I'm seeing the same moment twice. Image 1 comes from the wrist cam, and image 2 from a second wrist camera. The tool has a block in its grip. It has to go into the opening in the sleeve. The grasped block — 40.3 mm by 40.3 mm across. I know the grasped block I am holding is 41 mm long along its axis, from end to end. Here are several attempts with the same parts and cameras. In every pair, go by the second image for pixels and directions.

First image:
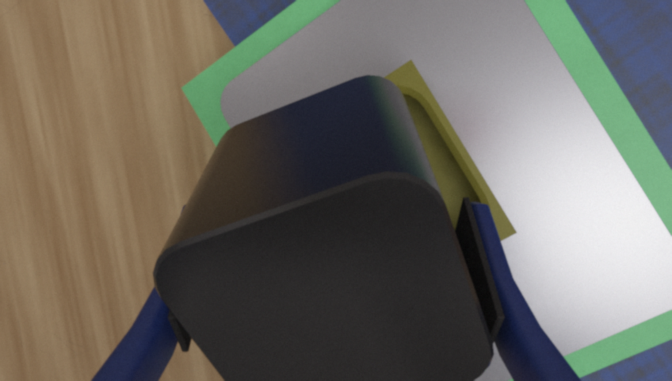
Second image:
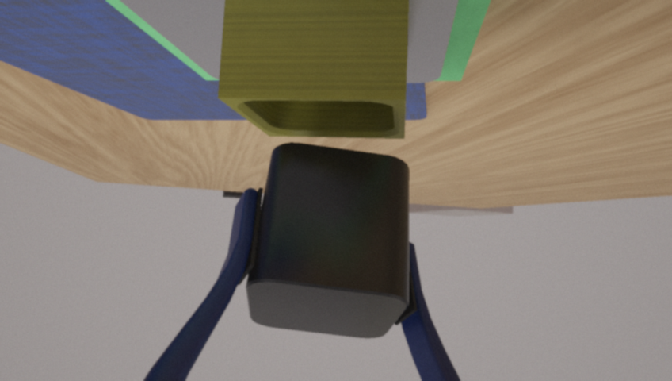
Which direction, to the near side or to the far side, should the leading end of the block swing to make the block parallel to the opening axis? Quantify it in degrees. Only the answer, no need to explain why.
26 degrees to the near side

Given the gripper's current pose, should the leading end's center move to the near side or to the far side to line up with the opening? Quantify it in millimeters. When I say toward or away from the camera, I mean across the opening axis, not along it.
7.0 mm to the near side

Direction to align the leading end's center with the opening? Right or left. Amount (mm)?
4.5 mm left

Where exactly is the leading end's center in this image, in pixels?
(335, 185)

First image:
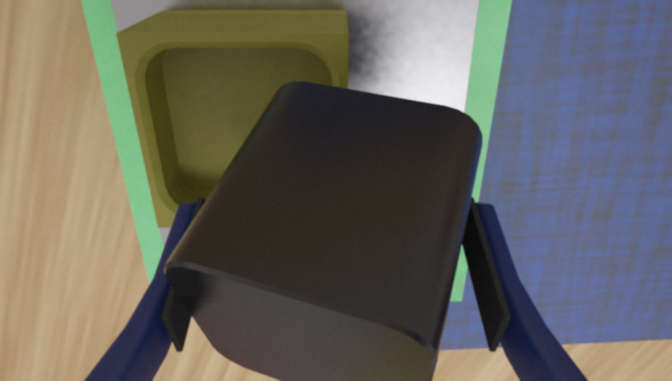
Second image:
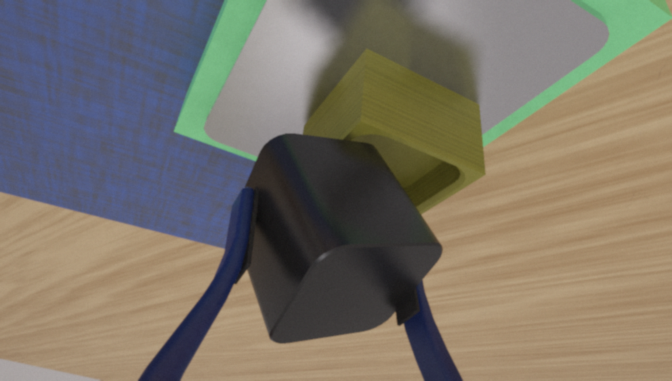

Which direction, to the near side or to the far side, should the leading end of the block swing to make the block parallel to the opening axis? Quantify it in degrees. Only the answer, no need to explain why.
12 degrees to the near side

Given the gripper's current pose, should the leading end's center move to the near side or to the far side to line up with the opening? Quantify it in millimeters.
13.7 mm to the far side

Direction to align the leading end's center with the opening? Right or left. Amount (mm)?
25.9 mm right

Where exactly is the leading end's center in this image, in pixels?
(304, 187)

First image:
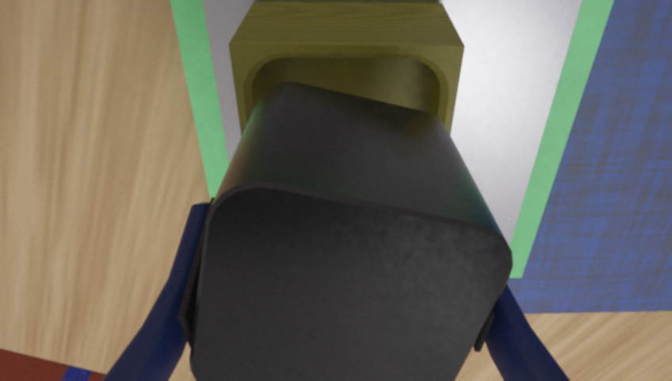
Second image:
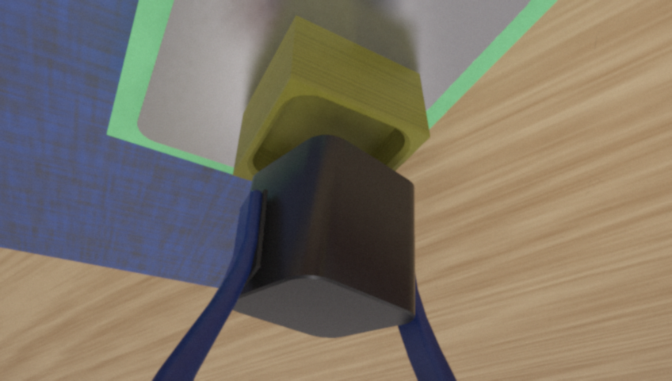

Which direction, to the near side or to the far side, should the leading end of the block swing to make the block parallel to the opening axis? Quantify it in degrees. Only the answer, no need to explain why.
6 degrees to the far side

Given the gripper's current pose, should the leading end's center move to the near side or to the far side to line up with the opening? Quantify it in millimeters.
1.2 mm to the far side

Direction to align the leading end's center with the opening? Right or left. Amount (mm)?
1.9 mm left

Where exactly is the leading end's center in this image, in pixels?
(332, 184)
